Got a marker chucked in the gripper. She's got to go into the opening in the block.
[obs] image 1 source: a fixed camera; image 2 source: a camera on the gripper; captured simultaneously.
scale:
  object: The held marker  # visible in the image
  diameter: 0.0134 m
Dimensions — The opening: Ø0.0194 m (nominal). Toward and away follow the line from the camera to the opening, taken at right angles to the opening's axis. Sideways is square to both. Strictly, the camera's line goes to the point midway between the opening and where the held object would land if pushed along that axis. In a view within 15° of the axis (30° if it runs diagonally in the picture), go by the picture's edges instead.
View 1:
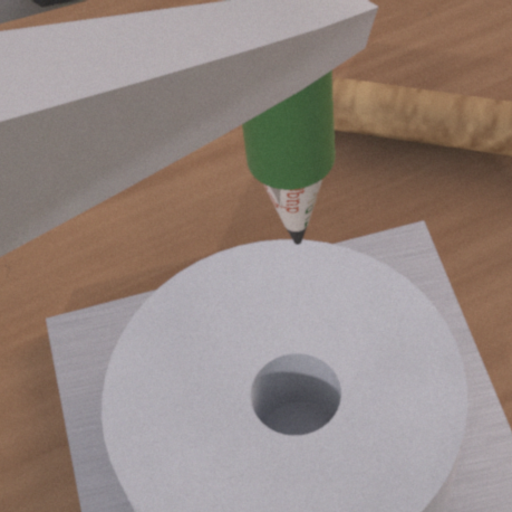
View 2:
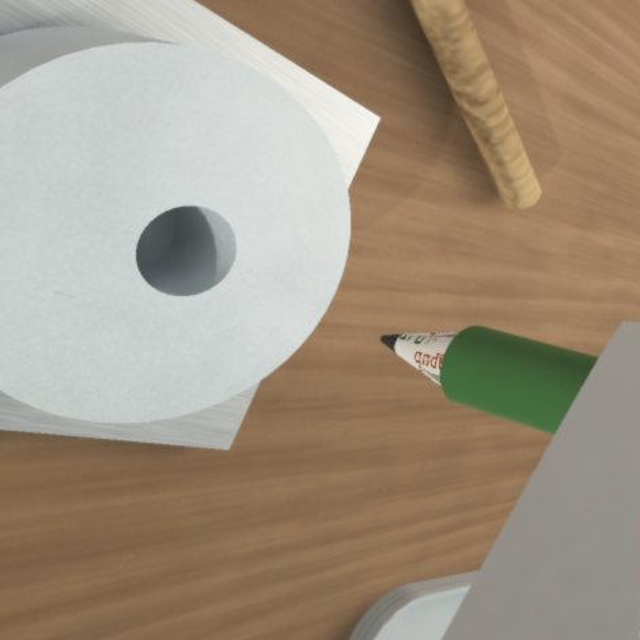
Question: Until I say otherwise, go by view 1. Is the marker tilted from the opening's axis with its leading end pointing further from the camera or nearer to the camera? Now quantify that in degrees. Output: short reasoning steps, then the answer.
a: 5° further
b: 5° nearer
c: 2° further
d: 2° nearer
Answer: Leading end at (297, 241)
20 mm back along its center line: (290, 157)
If it were straight, that would be at (291, 166)
The difference has a component of 9.4 px further from the camera
At about 5.26 px/mm, that's 9.4 / 5.26 = 1.8 mm
Its tail end leans asin(1.8 / 20) = 5° that way, so its leading end points nearer to the camera
Final answer: b

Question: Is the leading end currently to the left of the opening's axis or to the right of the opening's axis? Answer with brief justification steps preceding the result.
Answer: Leading end at (297, 241), opening at (295, 393)
Gap along the axis ≈ 57.2 mm
Pushed straight in, it lands at (310, 393)
Its miss has a component of 14.2 px to the right
Scale that way ≈ 4.7 px/mm
Offset = 14.2 / 4.7 = 3.0 mm
Final answer: Right
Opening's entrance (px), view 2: (188, 251)
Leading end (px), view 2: (383, 338)
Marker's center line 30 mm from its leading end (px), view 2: (516, 378)
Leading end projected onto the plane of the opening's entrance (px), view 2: (201, 259)

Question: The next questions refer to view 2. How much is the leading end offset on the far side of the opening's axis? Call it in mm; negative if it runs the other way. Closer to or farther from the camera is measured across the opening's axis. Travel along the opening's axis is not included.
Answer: 3.0

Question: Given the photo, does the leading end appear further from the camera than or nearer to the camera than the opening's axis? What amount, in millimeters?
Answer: Further, 3.0 mm
